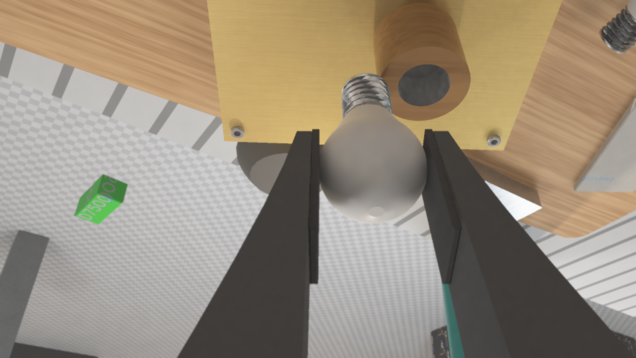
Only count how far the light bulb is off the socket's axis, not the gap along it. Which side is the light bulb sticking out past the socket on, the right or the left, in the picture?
left

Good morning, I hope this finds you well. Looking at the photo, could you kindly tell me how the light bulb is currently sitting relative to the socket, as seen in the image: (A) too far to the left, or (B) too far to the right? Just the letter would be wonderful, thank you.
A

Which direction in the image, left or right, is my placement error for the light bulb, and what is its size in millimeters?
Left, 17 mm

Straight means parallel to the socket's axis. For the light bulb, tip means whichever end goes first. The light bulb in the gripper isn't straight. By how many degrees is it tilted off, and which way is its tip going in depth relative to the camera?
2°, tip toward the camera

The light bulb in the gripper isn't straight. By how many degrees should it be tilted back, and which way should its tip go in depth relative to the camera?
2°, tip away from the camera

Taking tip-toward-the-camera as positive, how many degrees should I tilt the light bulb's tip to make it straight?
-2 degrees
